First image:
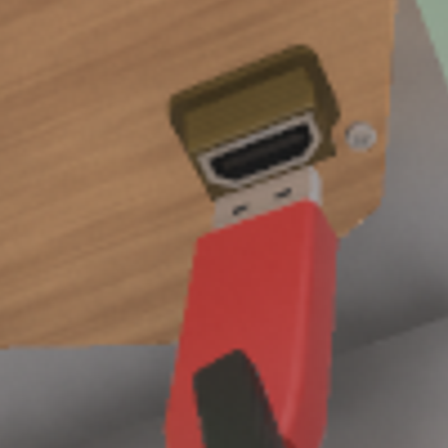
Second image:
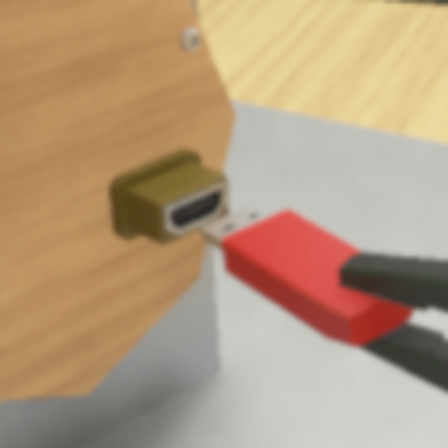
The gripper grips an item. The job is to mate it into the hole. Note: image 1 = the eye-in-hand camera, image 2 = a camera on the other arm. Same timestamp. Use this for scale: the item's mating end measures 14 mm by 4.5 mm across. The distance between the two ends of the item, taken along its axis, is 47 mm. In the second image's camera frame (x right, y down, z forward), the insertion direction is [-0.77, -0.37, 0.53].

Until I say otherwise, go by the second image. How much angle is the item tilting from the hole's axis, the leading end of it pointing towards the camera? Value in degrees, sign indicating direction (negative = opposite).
-8.6
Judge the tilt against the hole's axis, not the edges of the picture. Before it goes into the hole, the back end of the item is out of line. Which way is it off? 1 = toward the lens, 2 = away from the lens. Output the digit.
1
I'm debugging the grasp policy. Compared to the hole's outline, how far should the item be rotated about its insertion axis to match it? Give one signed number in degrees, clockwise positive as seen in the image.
6.0°
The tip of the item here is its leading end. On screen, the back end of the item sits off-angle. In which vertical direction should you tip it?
Up
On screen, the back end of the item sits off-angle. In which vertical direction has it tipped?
Down
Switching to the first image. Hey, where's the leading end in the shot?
(271, 193)
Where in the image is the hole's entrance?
(262, 154)
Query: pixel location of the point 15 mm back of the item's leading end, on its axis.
(263, 270)
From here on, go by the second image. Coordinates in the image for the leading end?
(230, 223)
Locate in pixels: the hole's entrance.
(196, 210)
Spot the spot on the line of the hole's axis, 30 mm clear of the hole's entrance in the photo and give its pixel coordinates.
(307, 255)
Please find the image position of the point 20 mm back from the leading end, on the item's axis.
(291, 261)
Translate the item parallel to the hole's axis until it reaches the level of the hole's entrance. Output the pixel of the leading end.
(197, 209)
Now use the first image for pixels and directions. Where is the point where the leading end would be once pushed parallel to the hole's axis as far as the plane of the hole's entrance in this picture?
(263, 154)
